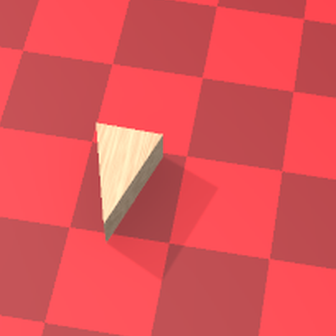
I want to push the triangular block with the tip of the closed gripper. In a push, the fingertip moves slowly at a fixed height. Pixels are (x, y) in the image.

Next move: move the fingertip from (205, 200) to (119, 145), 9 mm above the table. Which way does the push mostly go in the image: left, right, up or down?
left

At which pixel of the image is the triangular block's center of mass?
(122, 169)

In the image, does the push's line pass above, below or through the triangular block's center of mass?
Above it

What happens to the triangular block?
It slides, and turns counterclockwise by about 50° (seen from above).
